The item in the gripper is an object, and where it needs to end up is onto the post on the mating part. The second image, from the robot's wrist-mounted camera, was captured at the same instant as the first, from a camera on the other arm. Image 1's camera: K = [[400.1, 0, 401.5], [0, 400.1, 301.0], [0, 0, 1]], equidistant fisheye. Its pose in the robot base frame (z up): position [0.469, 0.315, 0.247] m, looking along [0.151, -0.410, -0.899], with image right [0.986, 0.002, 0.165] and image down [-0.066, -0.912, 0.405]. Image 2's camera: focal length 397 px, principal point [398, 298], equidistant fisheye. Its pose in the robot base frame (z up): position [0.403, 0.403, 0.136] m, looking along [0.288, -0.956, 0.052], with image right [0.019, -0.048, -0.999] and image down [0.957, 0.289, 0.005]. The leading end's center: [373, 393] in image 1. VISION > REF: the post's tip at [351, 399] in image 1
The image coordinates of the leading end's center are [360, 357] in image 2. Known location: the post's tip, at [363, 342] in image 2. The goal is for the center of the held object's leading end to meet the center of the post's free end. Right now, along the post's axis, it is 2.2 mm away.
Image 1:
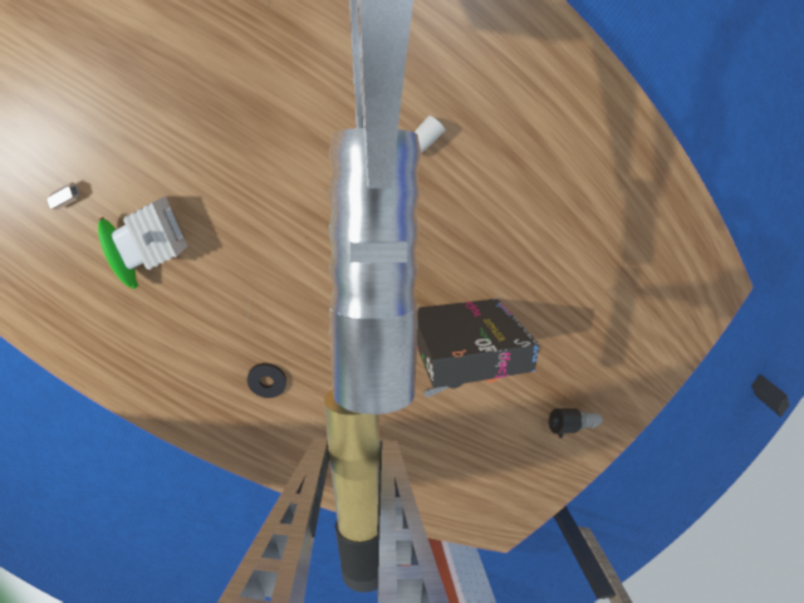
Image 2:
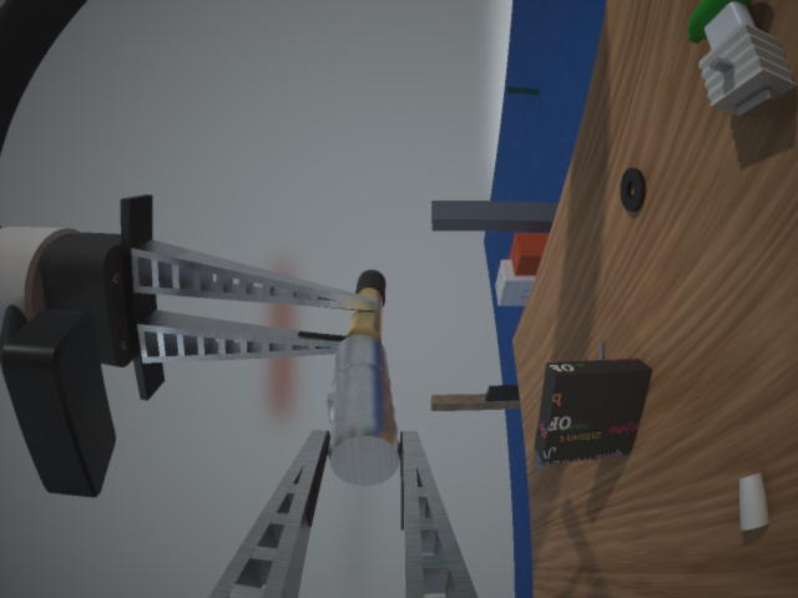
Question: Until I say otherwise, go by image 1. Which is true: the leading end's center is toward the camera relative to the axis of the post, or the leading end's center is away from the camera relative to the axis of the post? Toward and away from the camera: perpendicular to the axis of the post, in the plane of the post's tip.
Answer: Toward

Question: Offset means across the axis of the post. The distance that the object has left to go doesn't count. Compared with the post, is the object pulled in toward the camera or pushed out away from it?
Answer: Pulled in

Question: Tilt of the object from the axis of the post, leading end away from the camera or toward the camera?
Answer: Toward
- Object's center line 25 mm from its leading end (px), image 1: [373, 304]
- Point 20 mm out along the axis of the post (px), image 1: [348, 332]
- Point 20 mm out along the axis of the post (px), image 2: [361, 363]
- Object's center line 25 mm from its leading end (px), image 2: [361, 387]
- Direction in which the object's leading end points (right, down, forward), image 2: [-0.10, -0.33, 0.94]
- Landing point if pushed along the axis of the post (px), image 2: [361, 354]
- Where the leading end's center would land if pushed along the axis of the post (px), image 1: [374, 400]
